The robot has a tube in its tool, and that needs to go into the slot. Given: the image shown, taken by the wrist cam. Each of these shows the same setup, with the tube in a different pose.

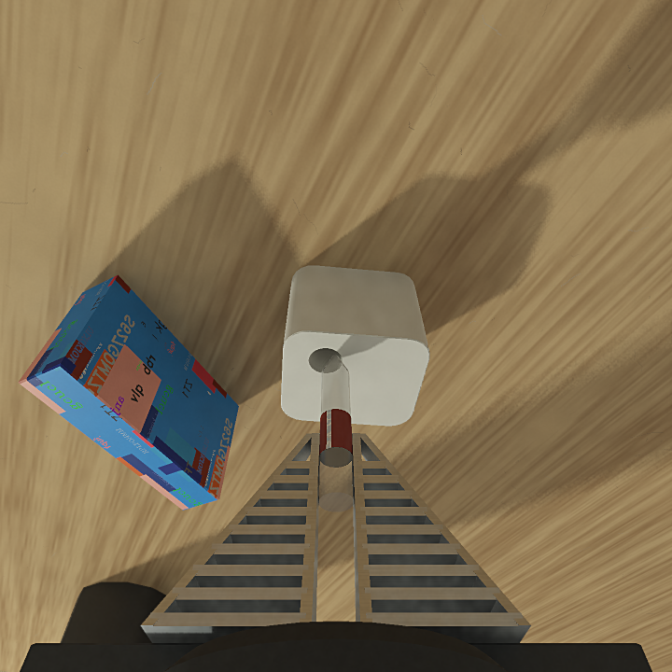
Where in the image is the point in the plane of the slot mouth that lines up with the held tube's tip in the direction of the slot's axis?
(335, 357)
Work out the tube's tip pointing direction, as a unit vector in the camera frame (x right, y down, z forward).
[-0.01, -0.64, 0.77]

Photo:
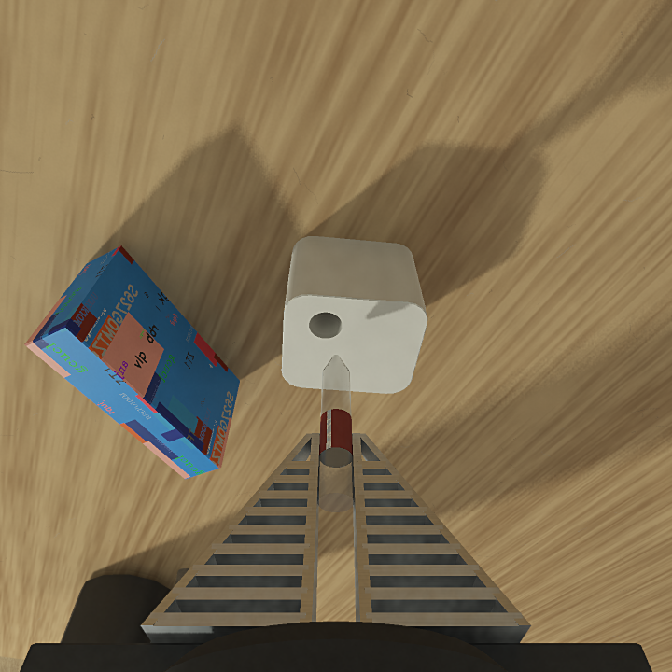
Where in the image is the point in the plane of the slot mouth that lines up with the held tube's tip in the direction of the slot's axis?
(336, 337)
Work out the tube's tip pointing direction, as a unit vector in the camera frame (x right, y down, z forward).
[0.00, -0.64, 0.77]

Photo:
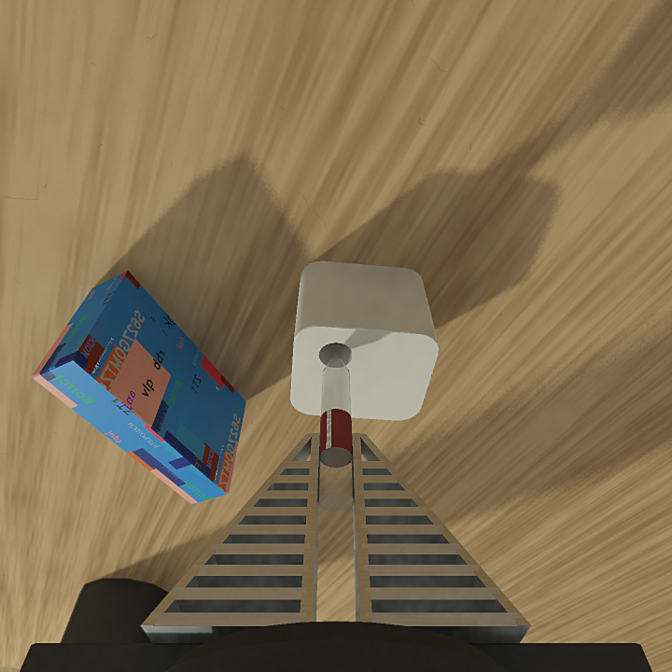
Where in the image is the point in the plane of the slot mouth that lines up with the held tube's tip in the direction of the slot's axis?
(335, 353)
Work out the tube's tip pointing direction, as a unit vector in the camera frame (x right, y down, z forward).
[0.00, -0.64, 0.77]

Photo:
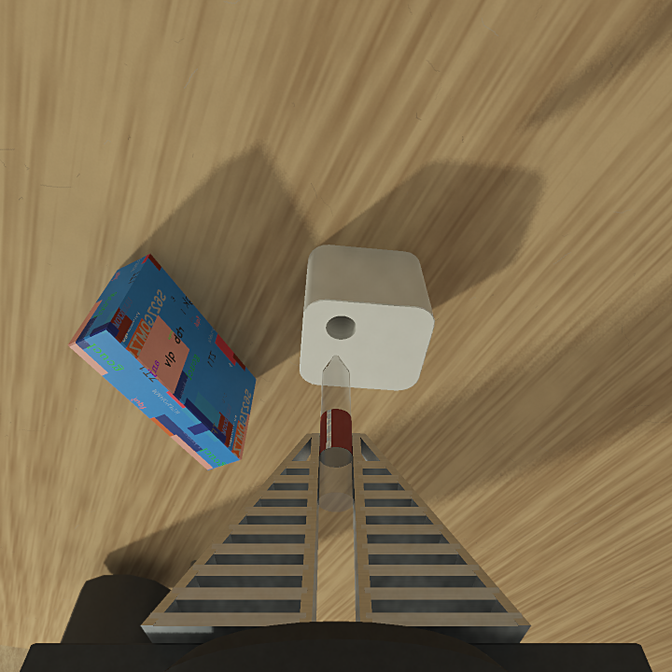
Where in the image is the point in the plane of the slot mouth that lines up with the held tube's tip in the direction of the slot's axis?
(335, 318)
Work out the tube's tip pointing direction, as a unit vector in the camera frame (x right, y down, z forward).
[0.00, -0.64, 0.77]

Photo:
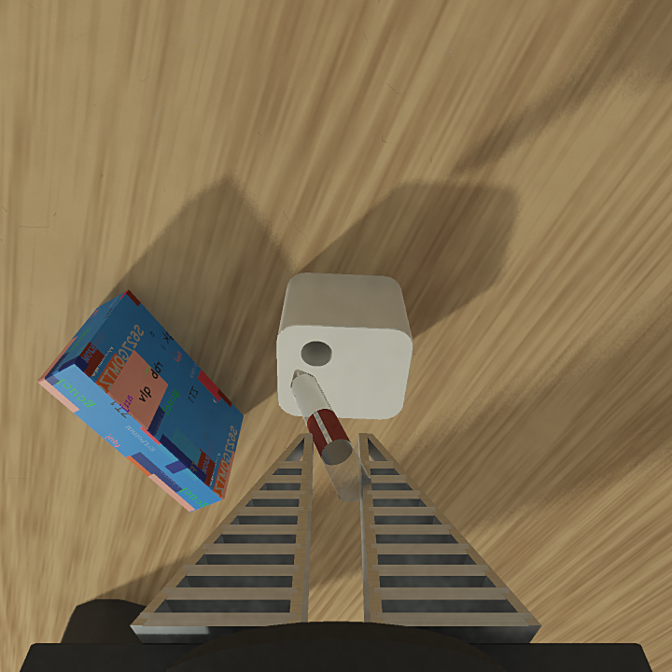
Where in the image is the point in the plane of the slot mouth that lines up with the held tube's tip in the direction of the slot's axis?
(299, 349)
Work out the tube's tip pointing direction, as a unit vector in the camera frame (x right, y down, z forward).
[-0.33, -0.48, 0.81]
